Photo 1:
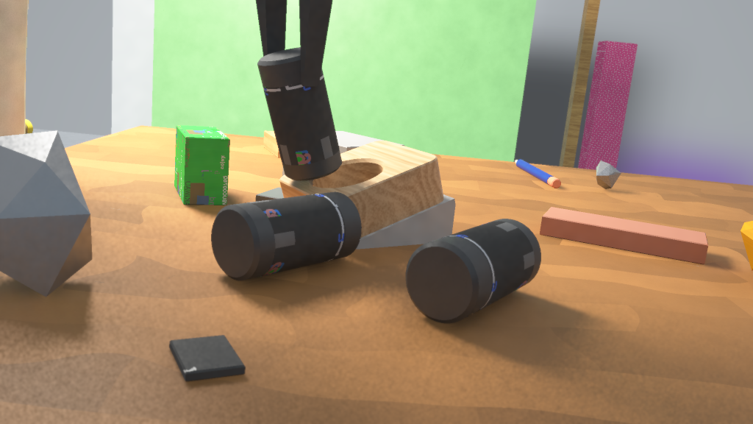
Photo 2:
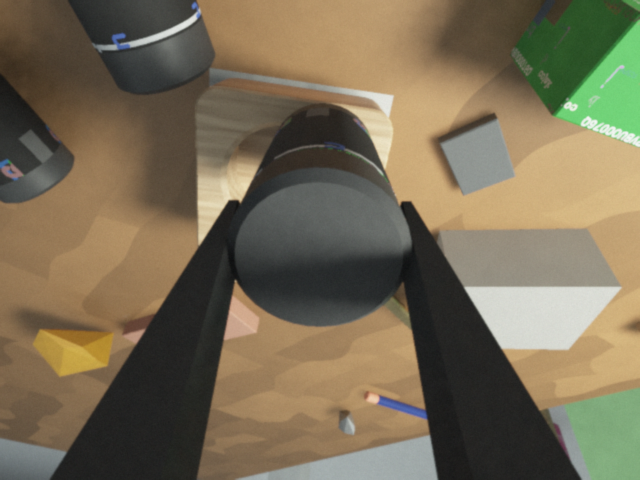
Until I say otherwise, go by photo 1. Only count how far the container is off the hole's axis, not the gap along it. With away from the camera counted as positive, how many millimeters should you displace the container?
-6.0 mm

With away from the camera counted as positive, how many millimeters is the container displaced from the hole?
6.0 mm

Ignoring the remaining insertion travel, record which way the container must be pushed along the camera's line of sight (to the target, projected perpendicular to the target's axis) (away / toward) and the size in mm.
Toward, 6.0 mm

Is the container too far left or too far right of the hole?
left

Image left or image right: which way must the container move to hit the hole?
Image right
